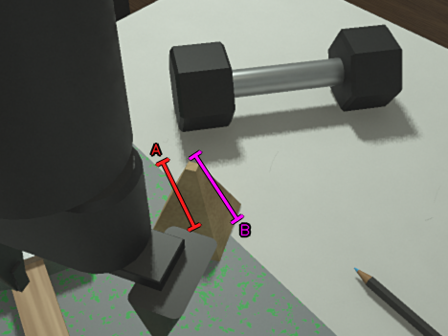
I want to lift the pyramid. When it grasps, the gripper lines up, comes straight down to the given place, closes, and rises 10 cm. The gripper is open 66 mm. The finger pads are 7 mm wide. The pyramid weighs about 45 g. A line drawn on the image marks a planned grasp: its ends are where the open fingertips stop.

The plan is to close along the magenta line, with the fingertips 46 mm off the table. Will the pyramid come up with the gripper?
No.
